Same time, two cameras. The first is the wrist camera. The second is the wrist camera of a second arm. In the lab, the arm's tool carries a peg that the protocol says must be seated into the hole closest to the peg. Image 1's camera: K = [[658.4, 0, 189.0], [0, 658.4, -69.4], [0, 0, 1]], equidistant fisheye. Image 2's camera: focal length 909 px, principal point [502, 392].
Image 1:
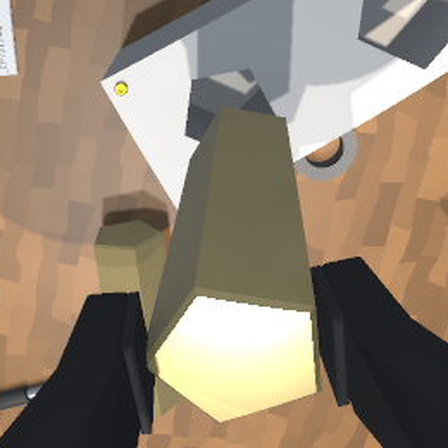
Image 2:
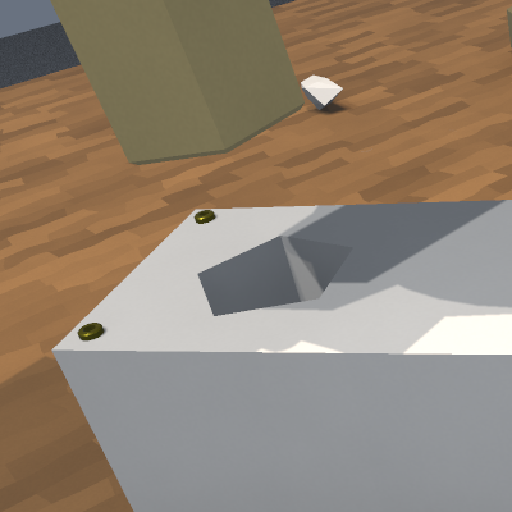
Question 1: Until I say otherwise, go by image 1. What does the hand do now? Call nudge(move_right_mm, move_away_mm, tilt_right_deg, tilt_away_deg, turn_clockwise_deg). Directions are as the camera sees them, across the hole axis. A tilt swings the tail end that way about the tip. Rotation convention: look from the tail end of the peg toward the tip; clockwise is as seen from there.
nudge(-2.3, -4.6, 6, -2, -21)
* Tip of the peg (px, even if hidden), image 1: [244, 151]
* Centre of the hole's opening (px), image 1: [228, 112]
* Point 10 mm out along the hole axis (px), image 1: [229, 120]
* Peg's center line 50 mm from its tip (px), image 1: [242, 227]
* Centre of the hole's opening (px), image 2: [273, 272]
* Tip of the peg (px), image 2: [217, 130]
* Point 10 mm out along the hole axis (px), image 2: [259, 229]
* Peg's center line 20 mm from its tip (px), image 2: [170, 17]
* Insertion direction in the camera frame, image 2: [0.13, 0.80, 0.59]
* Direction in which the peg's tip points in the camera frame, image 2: [0.22, 0.79, 0.57]
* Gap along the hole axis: 32.5 mm
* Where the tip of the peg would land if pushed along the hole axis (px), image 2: [267, 285]
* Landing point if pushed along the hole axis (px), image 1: [237, 122]
